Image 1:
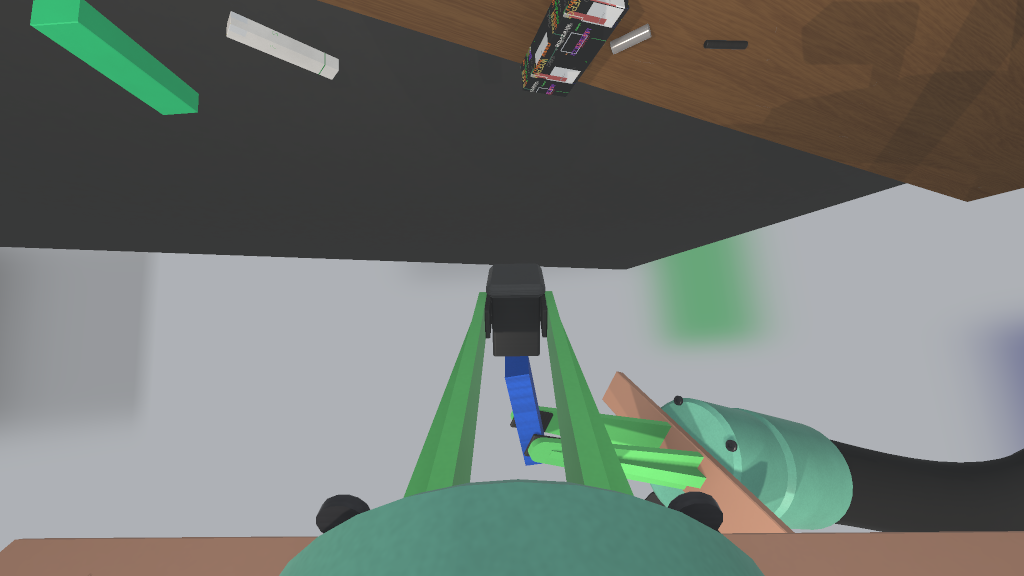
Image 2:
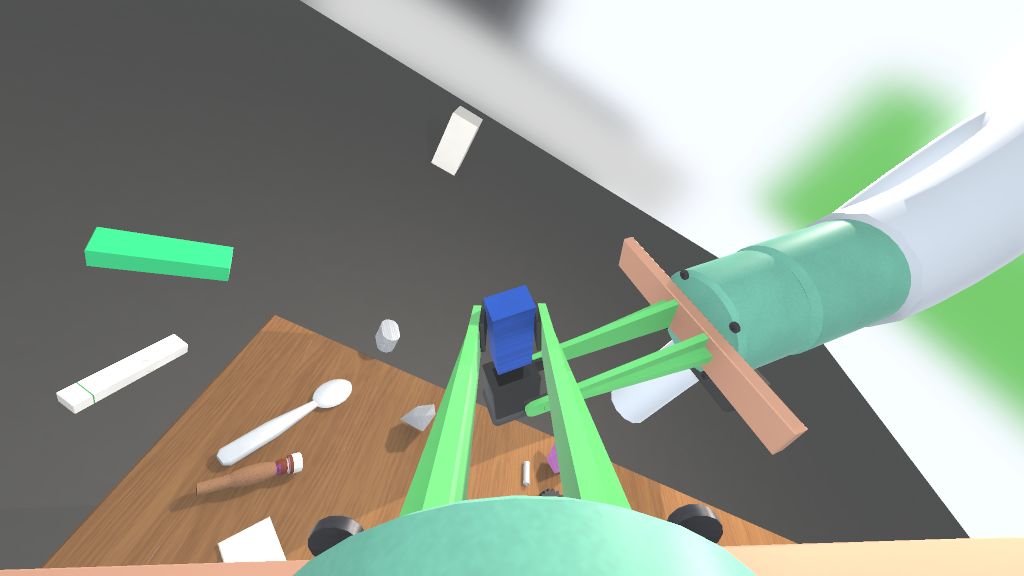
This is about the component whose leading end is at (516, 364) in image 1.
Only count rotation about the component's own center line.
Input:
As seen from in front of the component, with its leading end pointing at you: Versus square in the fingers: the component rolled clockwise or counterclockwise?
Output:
clockwise

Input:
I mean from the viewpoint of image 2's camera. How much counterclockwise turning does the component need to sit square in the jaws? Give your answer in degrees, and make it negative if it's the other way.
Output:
-18.9

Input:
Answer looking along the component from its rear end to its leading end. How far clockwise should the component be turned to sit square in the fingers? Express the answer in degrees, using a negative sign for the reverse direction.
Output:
+18.9

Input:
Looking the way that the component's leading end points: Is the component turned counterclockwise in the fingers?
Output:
yes
